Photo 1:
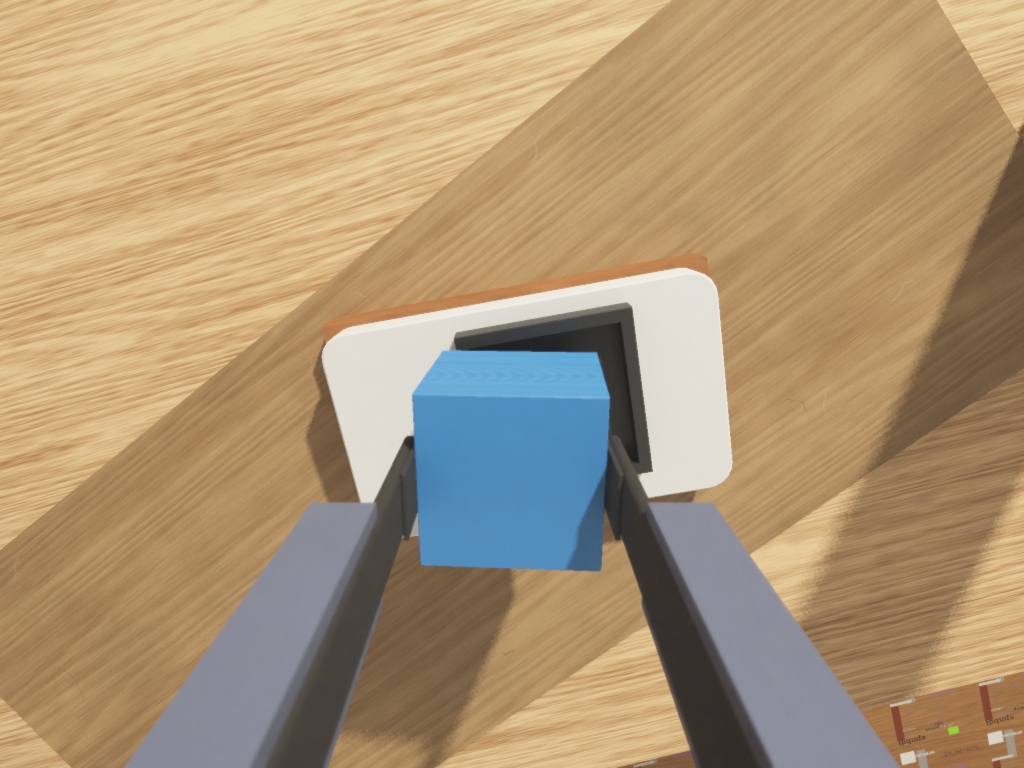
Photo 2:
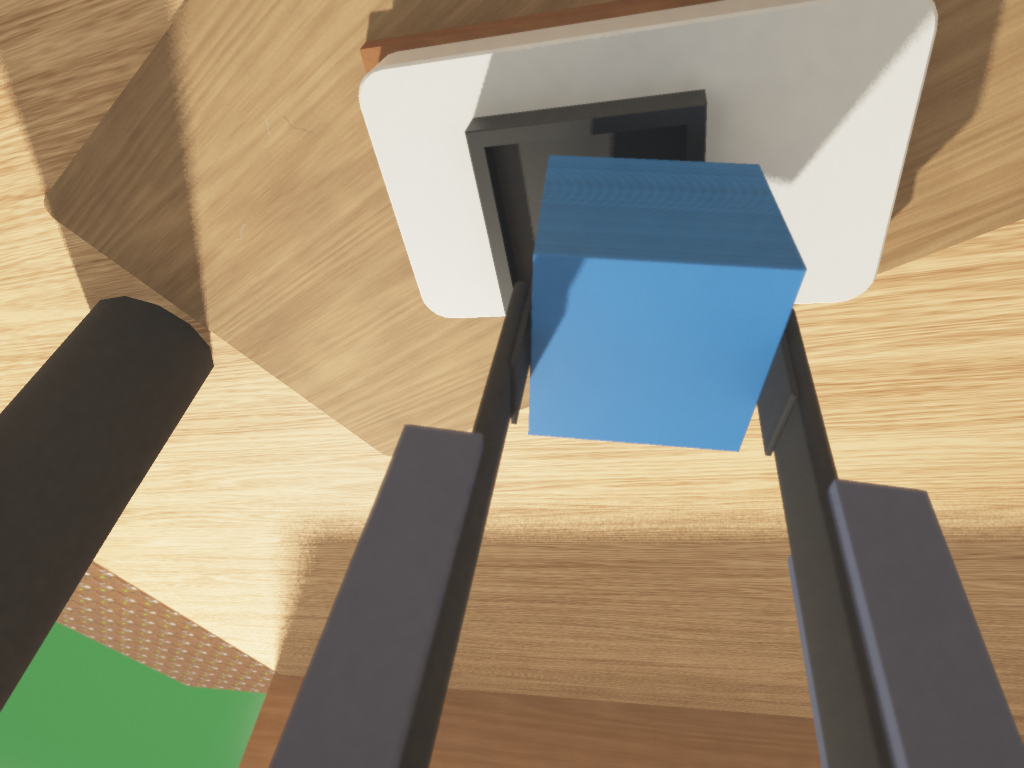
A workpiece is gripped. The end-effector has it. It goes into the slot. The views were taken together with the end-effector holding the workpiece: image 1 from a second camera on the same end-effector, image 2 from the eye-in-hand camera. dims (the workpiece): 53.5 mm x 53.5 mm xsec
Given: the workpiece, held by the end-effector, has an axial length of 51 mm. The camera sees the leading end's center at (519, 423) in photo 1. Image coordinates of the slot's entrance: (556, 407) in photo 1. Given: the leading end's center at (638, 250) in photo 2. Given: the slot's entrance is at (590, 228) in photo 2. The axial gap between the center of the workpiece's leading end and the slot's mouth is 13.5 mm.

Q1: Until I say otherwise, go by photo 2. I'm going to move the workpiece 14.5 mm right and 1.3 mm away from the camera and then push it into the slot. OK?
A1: Not yet. That move goes the wrong way. Swing the workpiece's back end 4° left, pivoting on its leading end. Roll it 10° counterclockwise, as seen from its back end. Move the workpiece 14.5 mm left and 1.3 mm away from the camera. Then push it straight in.
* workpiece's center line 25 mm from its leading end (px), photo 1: (515, 450)
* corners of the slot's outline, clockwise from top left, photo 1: (468, 348), (621, 322), (639, 463), (496, 486)
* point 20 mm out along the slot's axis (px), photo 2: (585, 262)
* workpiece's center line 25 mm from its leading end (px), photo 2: (642, 300)
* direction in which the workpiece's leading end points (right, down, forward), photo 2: [0.11, -0.67, 0.74]
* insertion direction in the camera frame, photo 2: [0.17, -0.67, 0.72]
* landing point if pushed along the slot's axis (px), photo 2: (639, 227)
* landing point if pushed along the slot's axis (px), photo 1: (518, 411)
